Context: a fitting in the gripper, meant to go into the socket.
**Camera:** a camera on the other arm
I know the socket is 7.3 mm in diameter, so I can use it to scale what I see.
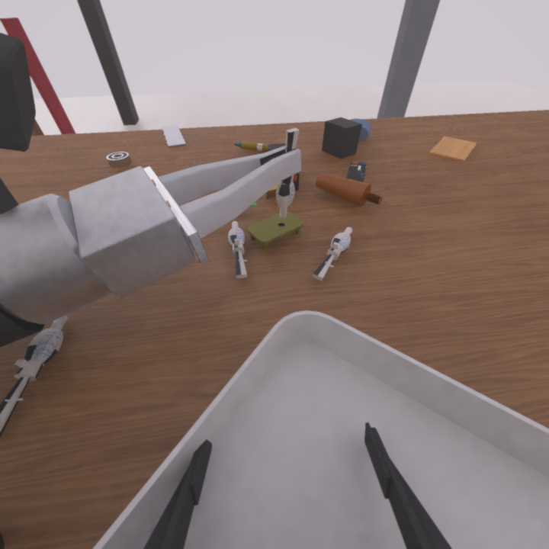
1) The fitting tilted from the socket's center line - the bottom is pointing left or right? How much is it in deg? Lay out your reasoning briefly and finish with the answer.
Bottom at (282, 215)
50 mm back along its center line: (288, 168)
If it were straight, that would be at (283, 165)
The difference has a component of 4.4 px right
At about 1.19 px/mm, that's 4.4 / 1.19 = 3.7 mm
Its tail end leans asin(3.7 / 50) = 4° that way, so its bottom points left
Final answer: left, 4 deg
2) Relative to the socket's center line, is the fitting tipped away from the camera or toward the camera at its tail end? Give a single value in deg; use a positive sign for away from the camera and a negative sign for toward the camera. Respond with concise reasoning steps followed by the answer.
Bottom at (282, 215)
50 mm back along its center line: (288, 168)
If it were straight, that would be at (283, 165)
The difference has a component of 2.5 px toward the camera
At about 0.51 px/mm, that's 2.5 / 0.51 = 4.9 mm
Its tail end leans asin(4.9 / 50) = 6° that way, so its bottom points away from the camera
Final answer: -6
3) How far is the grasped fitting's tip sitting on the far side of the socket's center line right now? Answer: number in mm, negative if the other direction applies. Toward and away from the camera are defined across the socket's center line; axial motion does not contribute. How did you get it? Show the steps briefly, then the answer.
Bottom at (282, 215), socket at (281, 224)
Gap along the axis ≈ 12.1 mm
Pushed straight in, it lands at (282, 226)
Its miss has a component of 1.2 px toward the camera
Scale that way ≈ 0.58 px/mm
Offset = 1.2 / 0.58 = 2.1 mm
Final answer: -2.1
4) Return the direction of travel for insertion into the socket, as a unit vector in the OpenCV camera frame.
[0.00, 0.70, 0.71]
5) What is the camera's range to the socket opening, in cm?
27.3 cm
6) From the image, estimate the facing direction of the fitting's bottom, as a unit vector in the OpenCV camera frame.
[-0.07, 0.62, 0.78]
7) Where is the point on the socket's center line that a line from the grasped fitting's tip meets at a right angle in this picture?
(281, 214)
